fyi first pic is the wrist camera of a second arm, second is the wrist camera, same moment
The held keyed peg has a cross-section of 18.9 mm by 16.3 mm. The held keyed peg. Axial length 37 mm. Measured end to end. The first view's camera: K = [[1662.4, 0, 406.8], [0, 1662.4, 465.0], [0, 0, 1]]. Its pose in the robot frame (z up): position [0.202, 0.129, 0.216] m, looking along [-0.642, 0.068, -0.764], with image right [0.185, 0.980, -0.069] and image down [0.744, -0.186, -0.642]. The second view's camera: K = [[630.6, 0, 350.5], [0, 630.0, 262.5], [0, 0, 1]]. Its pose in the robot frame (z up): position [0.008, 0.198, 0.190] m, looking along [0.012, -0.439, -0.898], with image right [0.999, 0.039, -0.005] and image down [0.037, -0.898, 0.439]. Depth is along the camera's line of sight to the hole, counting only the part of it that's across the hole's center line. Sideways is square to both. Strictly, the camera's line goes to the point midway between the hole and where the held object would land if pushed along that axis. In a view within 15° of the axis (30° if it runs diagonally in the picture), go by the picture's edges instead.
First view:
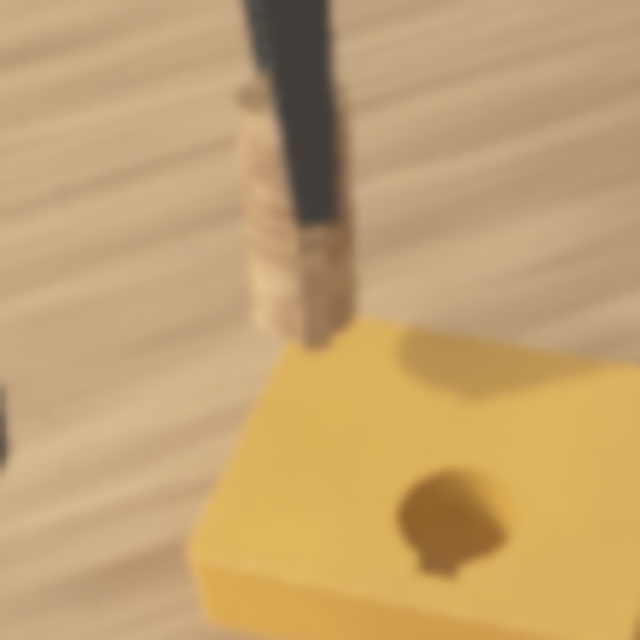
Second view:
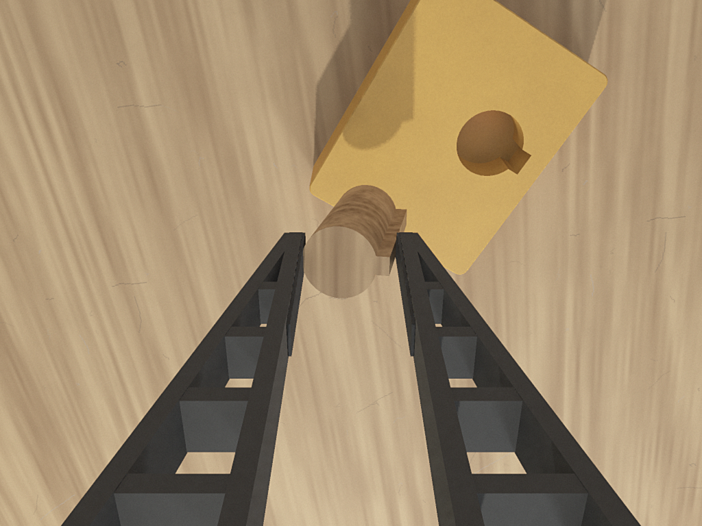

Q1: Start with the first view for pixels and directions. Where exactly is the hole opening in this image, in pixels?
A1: (457, 515)
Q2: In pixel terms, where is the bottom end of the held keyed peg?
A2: (305, 312)
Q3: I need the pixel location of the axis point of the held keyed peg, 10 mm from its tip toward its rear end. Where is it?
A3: (302, 258)
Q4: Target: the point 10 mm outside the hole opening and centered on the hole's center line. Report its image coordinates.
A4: (454, 473)
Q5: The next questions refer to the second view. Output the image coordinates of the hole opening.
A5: (490, 143)
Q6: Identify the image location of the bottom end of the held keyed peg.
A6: (366, 214)
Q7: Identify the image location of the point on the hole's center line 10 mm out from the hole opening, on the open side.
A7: (497, 154)
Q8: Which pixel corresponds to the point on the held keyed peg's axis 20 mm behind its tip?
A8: (353, 237)
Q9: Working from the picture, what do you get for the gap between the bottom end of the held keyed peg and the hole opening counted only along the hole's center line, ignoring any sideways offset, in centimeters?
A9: 1.49
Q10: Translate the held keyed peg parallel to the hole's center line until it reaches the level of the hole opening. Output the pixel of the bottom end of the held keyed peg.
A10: (365, 195)
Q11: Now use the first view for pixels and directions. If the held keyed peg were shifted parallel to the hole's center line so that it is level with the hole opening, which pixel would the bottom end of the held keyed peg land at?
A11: (316, 377)
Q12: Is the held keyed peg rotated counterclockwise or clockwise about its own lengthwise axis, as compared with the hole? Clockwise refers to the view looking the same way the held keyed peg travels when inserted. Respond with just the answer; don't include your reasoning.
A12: counterclockwise
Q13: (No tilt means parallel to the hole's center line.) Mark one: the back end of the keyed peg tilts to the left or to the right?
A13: right
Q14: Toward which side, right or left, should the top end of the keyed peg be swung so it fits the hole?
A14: left
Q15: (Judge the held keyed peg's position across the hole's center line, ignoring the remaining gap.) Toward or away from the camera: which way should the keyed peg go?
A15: Toward the camera
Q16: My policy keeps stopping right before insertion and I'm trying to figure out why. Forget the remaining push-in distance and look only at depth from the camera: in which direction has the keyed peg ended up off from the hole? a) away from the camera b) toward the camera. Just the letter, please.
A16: a
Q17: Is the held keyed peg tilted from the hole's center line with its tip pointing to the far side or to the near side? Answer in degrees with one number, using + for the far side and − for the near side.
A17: -11
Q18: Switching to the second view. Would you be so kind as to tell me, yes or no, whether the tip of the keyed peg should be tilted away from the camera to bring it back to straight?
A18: No
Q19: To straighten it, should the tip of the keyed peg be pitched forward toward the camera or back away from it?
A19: The tip should be pitched forward toward the camera.
